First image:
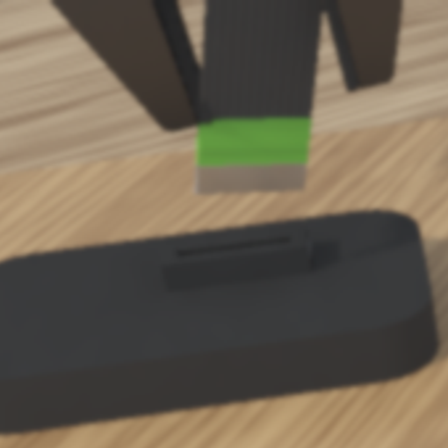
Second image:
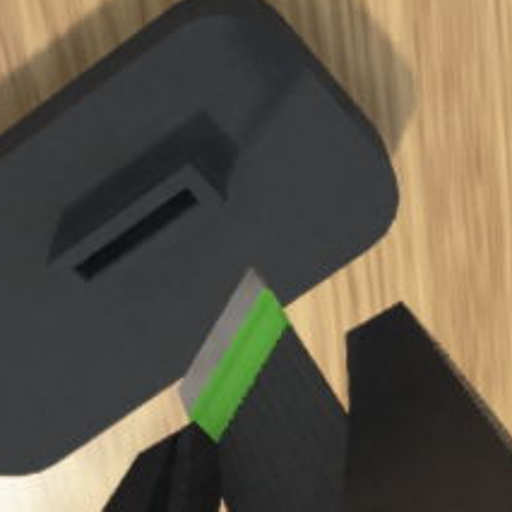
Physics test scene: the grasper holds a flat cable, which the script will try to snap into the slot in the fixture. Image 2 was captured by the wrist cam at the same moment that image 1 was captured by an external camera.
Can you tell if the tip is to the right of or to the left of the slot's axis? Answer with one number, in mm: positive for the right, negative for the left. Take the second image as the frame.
8.9
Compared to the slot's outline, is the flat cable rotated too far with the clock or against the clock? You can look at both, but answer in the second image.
against
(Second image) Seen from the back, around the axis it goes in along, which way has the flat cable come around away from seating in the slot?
Counterclockwise
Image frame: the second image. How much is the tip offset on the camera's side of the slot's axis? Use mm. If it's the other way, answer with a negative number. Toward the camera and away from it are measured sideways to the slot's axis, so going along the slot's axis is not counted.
-3.2
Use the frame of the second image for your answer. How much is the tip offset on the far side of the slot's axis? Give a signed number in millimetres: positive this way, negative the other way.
3.2
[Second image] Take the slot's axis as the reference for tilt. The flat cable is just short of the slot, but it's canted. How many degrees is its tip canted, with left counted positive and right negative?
+16°
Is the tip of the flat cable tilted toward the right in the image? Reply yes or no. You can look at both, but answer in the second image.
no
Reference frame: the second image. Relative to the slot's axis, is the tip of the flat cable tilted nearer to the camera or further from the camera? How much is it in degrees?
6° further
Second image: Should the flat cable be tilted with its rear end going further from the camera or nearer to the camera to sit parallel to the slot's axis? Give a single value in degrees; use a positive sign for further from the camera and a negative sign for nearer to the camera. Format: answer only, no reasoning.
6
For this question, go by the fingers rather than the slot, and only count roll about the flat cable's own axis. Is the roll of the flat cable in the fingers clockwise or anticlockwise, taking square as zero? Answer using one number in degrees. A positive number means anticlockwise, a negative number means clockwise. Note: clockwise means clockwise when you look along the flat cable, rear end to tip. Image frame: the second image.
17
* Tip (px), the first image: (250, 191)
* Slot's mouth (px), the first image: (234, 244)
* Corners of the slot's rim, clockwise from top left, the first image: (178, 248), (291, 234), (291, 240), (177, 256)
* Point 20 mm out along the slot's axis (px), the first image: (199, 100)
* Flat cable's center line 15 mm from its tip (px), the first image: (259, 79)
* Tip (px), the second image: (217, 329)
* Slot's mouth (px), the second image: (136, 235)
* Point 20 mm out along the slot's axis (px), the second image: (119, 371)
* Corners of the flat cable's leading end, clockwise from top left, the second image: (250, 266), (257, 268), (184, 391), (176, 389)
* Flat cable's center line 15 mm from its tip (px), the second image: (269, 431)
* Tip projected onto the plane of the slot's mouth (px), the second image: (216, 261)
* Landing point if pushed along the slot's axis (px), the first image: (267, 268)
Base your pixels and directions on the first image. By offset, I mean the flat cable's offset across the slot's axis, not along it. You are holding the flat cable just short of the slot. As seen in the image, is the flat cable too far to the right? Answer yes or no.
Yes
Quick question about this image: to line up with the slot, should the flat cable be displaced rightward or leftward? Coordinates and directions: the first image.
It should be displaced leftward.
